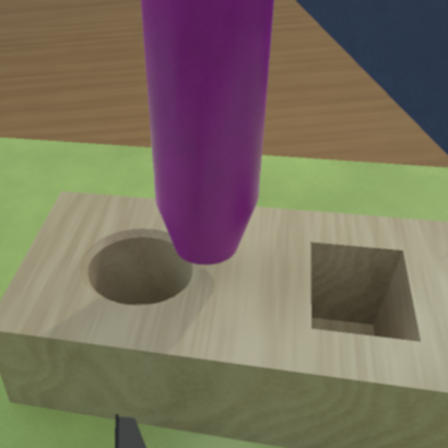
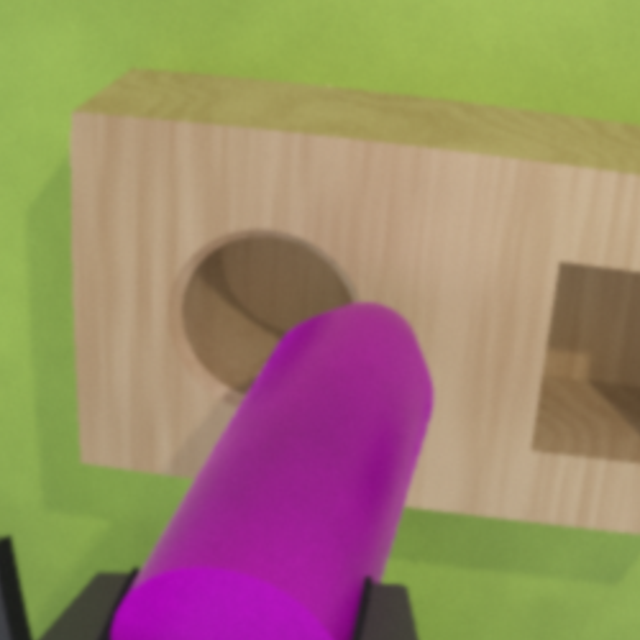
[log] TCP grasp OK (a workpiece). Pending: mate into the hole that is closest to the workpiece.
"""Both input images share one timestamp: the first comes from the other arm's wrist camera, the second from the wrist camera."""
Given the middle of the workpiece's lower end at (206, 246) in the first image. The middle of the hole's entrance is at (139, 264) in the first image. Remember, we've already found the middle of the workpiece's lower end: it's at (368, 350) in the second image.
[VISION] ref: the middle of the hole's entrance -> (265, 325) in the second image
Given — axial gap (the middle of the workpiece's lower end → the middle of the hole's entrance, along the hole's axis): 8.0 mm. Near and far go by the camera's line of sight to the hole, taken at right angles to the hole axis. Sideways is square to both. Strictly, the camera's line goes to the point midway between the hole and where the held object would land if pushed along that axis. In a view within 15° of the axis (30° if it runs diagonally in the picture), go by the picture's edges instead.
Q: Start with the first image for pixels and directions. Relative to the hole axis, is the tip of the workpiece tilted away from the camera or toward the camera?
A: toward

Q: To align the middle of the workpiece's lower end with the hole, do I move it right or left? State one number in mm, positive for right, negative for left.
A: -19.6

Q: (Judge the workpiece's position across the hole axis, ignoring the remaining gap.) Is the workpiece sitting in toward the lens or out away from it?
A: in

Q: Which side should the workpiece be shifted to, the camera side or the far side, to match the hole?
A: The far side, 1.5 mm.
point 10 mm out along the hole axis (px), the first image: (138, 237)
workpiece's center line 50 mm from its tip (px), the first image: (206, 64)
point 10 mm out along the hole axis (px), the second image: (253, 349)
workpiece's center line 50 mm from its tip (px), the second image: (299, 500)
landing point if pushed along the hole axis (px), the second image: (374, 330)
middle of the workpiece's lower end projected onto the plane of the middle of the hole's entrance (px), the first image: (204, 267)
